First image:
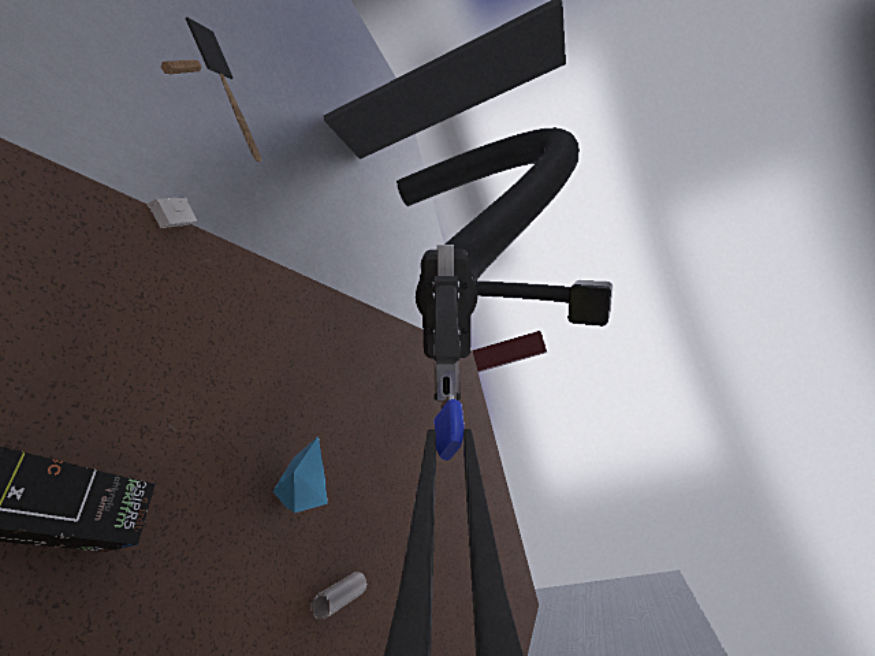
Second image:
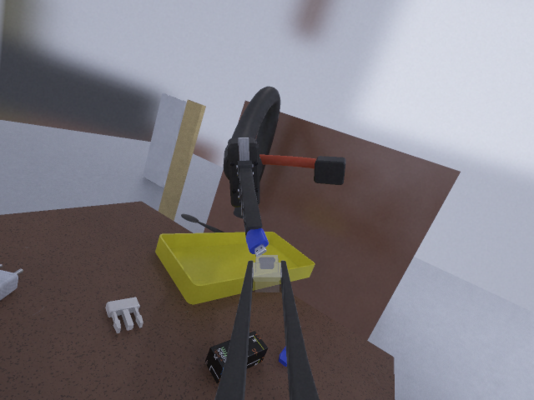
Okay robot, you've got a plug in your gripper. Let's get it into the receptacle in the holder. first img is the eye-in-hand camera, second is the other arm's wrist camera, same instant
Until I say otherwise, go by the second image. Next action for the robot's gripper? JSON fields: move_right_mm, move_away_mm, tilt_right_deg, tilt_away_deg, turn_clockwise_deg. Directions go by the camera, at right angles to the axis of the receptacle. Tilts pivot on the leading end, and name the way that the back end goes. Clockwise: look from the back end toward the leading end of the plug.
{"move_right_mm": 3.9, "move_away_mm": 0.1, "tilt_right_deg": 13, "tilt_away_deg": 2, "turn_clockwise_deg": -32}
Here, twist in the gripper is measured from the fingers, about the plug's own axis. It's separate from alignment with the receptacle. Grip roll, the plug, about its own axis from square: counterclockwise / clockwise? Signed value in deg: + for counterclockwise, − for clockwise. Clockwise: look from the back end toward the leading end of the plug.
-32
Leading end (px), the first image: [447, 400]
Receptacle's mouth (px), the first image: [446, 385]
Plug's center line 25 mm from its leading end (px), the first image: [450, 444]
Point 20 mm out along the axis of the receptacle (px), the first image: [446, 407]
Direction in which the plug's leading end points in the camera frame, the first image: [-0.02, -0.50, 0.87]
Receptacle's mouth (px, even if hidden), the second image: [267, 260]
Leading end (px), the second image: [261, 253]
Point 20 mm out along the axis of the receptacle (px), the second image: [267, 242]
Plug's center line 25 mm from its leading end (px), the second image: [254, 233]
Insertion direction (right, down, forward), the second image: [0.00, 0.41, -0.91]
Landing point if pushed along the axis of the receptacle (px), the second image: [260, 259]
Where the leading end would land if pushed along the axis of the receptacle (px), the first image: [447, 393]
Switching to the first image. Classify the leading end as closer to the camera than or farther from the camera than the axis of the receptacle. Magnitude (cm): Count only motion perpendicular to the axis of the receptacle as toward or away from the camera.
Farther, 0.4 cm
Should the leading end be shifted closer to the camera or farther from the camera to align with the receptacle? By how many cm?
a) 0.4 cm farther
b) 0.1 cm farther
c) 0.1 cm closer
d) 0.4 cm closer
d
